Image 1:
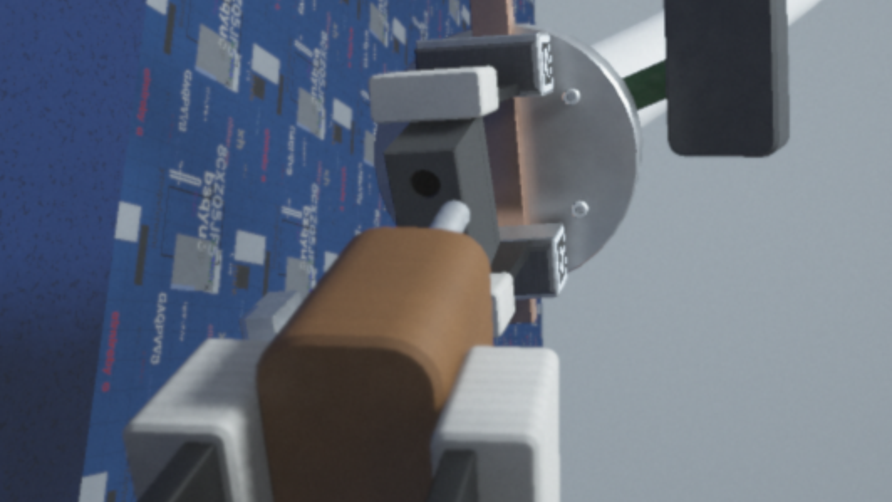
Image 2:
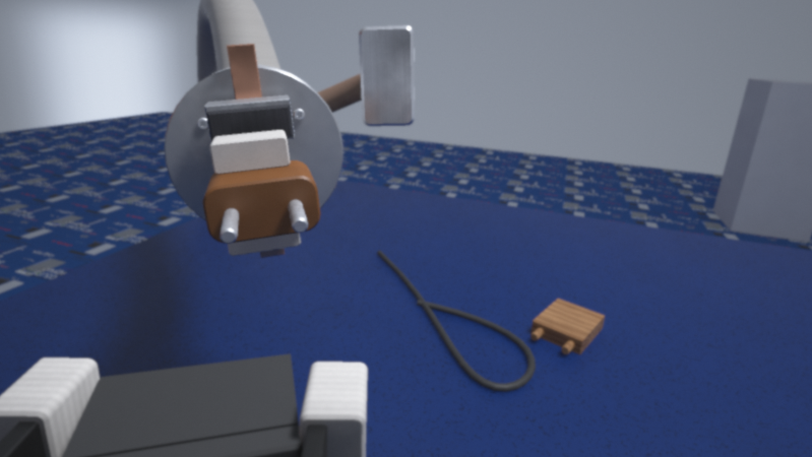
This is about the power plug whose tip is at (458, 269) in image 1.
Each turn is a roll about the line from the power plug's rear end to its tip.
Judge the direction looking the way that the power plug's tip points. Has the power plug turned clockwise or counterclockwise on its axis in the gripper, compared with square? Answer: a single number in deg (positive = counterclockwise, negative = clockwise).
0.0
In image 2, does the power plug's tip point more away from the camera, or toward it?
Toward
